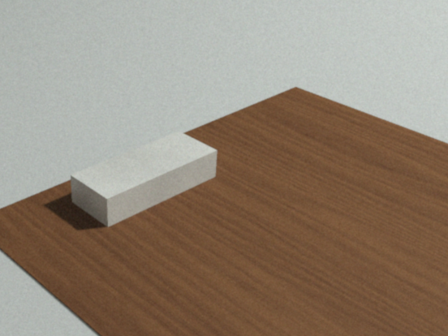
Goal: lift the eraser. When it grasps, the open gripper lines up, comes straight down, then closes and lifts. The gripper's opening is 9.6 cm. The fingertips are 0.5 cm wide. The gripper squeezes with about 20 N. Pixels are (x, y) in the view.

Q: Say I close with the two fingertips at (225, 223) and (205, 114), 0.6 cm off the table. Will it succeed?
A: No
